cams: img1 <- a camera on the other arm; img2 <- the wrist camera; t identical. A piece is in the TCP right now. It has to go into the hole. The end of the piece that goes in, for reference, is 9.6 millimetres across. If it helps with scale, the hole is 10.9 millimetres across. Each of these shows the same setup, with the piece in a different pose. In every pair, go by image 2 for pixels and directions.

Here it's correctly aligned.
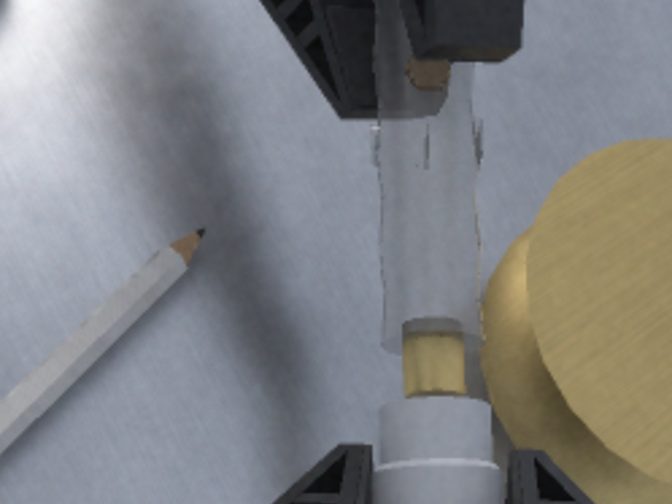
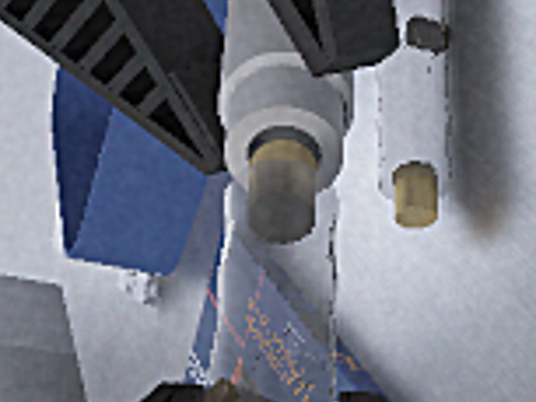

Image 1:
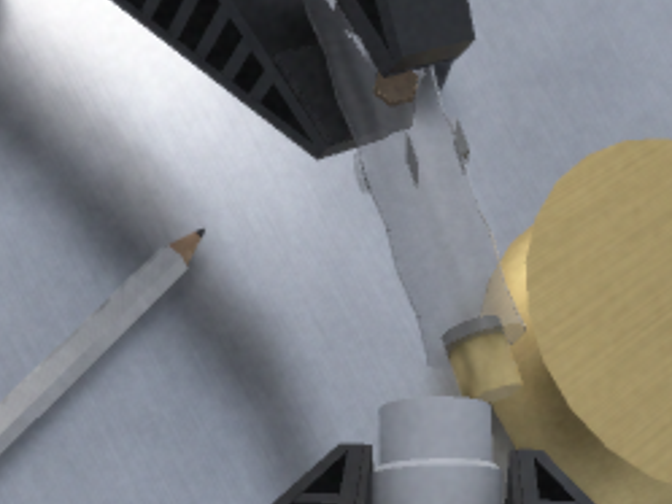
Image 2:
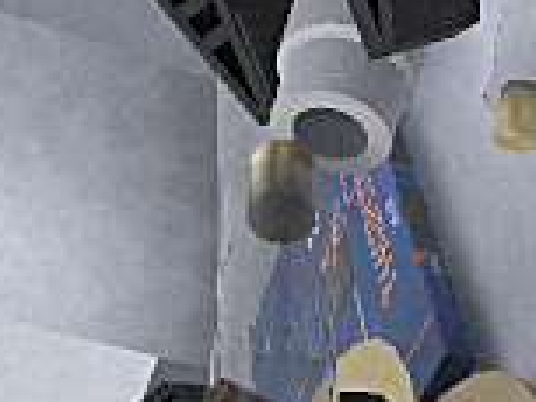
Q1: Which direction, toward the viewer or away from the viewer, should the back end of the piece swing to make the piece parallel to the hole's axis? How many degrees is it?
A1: Away, 14°
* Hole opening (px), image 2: (330, 134)

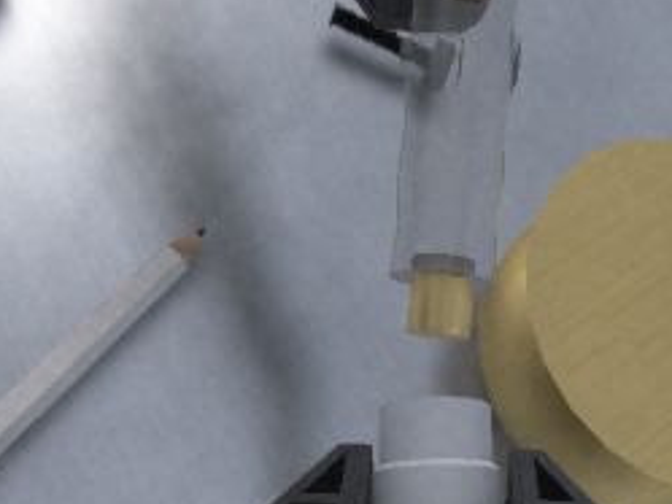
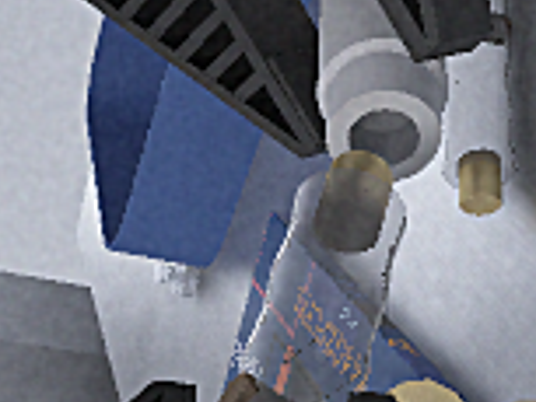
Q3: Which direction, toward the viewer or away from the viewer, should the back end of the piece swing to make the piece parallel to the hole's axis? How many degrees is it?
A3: Away, 2°
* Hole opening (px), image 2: (383, 138)

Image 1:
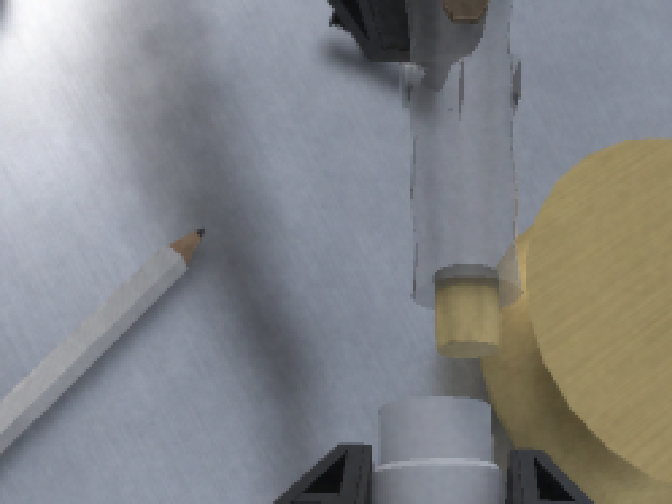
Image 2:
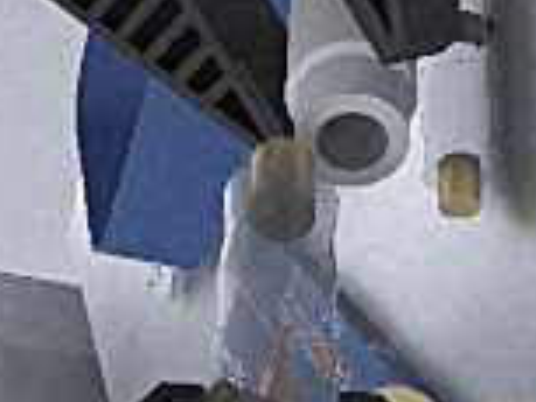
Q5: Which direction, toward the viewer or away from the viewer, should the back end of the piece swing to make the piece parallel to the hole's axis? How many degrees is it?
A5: 0°
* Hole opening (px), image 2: (352, 142)

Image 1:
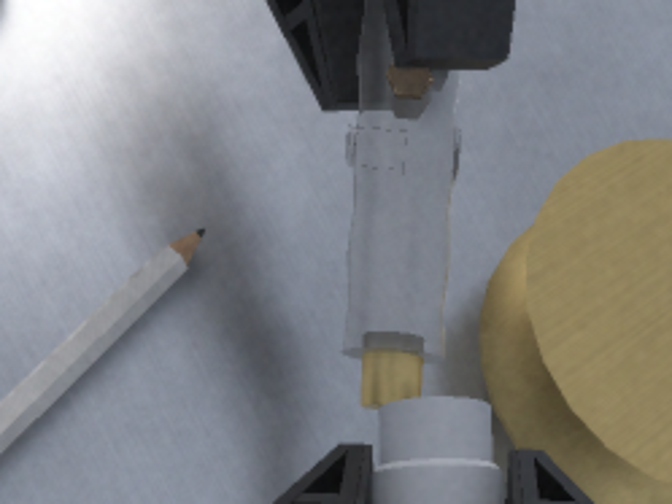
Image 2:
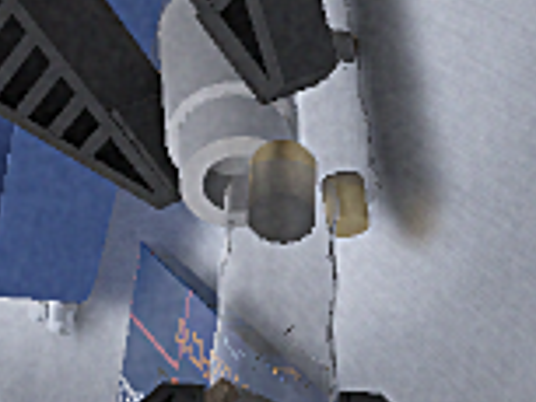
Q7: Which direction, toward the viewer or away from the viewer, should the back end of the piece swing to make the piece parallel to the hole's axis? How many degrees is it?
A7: Away, 1°
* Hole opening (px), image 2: (239, 184)
